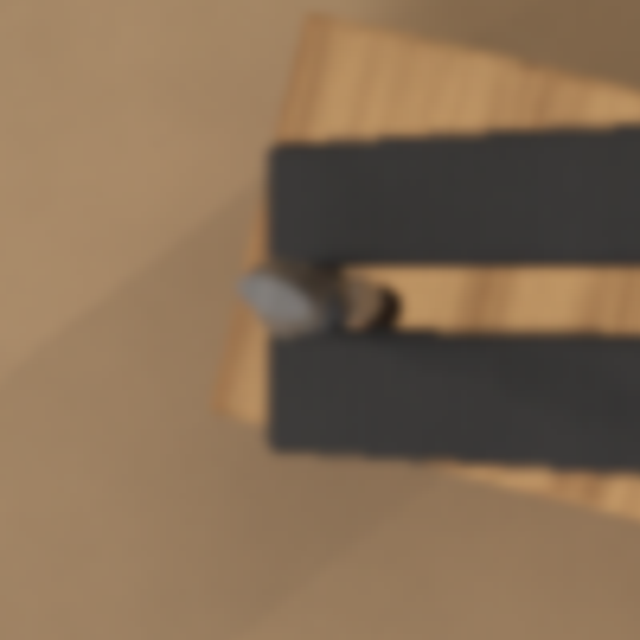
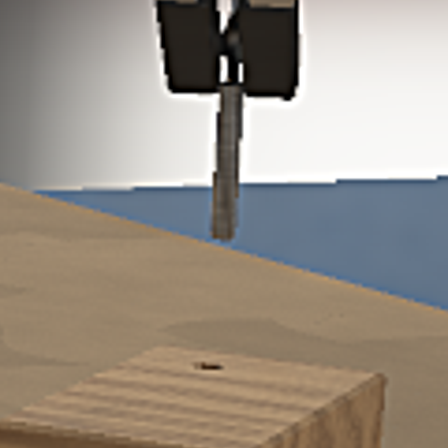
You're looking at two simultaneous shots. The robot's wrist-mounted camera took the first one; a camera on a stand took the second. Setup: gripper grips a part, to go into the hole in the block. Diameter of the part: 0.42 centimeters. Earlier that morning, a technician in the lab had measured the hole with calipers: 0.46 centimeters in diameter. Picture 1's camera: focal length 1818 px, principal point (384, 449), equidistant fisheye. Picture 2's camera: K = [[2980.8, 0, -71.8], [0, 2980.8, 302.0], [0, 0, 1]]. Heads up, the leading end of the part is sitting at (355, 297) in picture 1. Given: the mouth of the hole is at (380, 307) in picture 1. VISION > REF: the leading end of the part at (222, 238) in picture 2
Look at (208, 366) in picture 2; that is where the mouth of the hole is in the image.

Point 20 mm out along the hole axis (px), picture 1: (362, 309)
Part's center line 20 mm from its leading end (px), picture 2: (230, 115)
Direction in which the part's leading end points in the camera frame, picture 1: [0.06, -0.08, 0.99]
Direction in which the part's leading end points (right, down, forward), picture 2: [-0.04, 0.98, 0.19]
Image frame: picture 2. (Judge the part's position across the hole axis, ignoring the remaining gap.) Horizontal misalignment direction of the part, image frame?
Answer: right
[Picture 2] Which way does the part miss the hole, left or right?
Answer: right
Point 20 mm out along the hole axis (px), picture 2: (215, 245)
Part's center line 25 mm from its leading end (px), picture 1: (328, 297)
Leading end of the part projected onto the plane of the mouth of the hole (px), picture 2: (214, 366)
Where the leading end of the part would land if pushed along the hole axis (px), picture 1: (375, 297)
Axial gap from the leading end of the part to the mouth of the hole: 21.1 mm
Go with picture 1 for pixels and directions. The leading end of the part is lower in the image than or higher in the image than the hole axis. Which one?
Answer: Higher
